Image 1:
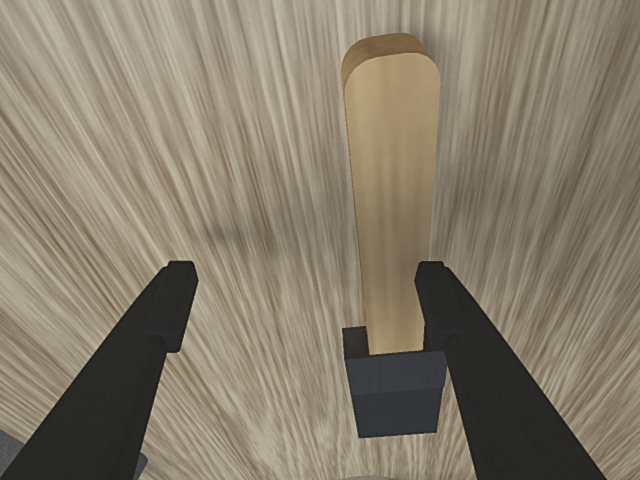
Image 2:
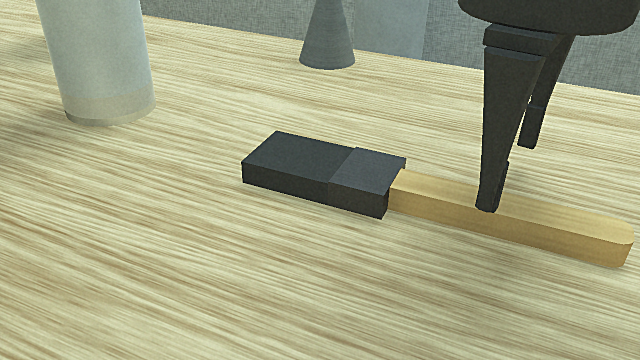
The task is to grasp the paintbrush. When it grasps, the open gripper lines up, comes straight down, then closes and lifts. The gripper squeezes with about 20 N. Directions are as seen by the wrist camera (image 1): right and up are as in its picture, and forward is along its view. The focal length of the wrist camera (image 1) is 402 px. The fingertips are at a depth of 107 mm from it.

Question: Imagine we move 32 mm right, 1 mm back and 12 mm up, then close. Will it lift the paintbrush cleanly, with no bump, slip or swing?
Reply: Yes.

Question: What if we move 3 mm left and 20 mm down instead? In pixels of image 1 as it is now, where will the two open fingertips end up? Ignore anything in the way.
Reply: (185, 344) and (404, 343)

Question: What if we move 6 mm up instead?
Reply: (196, 246) and (415, 246)
